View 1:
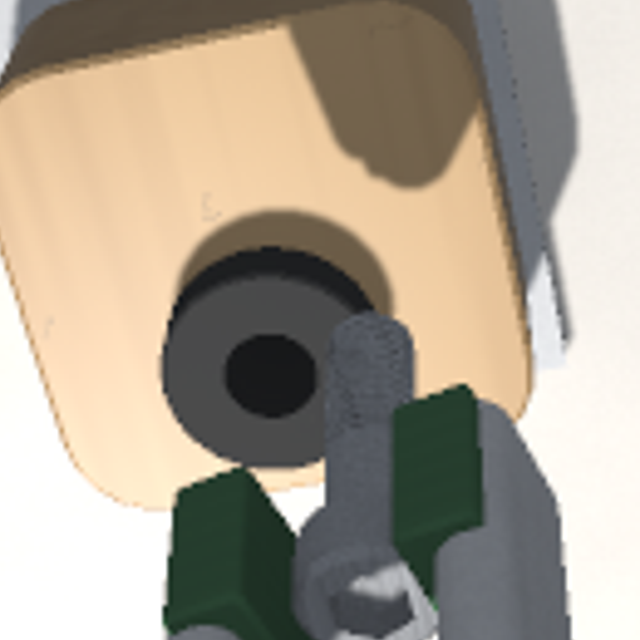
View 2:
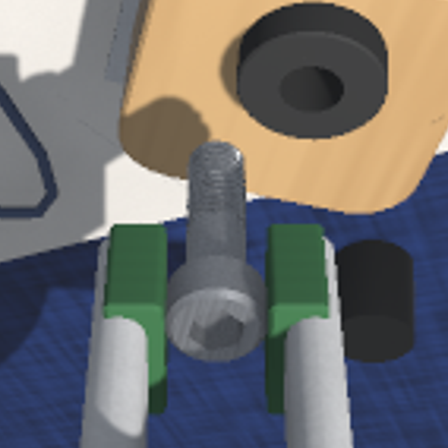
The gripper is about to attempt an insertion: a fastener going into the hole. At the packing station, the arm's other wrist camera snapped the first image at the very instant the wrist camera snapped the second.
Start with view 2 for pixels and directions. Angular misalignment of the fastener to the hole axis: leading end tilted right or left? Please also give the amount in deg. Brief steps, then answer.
Leading end at [216, 162]
30 mm back along its center line: [216, 311]
If it were straight, that would be at [200, 340]
The difference has a component of 15.0 px right
At about 8.07 px/mm, that's 15.0 / 8.07 = 1.9 mm
Its back end leans asin(1.9 / 30) = 4° that way, so its leading end points left
Answer: Left, 4°
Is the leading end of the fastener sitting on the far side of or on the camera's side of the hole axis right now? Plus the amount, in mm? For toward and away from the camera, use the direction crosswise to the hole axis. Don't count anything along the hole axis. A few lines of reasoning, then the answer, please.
View 2: leading end at [216, 162], hole at [311, 89]
View 1: leading end at [371, 346], hole at [270, 376]
Let g be the gap along the axis, d the offset away from view 2's camera, and s the offset to the right in view 2
s ≈ -12.6 mm
In view 2 it looks 10.3 mm out along the axis: 0.71 g + 0.71 d + 0.03 s = 10.3
In view 1 it looks -3.8 mm out along the axis: 0.47 g - 0.75 d + 0.47 s = -3.8
Solving: g = 11.0 mm, d = 4.1 mm
Answer: Far side, 4.1 mm
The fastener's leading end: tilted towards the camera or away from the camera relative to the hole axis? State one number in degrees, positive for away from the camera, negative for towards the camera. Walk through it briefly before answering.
Leading end at [216, 162]
30 mm back along its center line: [216, 311]
If it were straight, that would be at [200, 340]
The difference has a component of 25.8 px towards the camera
At about 4.64 px/mm, that's 25.8 / 4.64 = 5.6 mm
Its back end leans asin(5.6 / 30) = 11° that way, so its leading end points away from the camera
Answer: +11
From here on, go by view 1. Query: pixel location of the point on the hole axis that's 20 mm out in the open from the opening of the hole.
[257, 481]
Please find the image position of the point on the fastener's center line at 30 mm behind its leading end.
[371, 580]
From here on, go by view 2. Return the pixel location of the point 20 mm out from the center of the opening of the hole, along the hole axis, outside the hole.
[307, 197]
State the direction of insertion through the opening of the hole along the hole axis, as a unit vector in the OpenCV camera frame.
[0.07, -0.79, 0.61]
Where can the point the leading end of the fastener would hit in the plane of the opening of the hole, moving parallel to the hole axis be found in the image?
[221, 104]
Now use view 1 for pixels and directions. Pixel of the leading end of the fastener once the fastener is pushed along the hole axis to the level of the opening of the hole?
[373, 292]
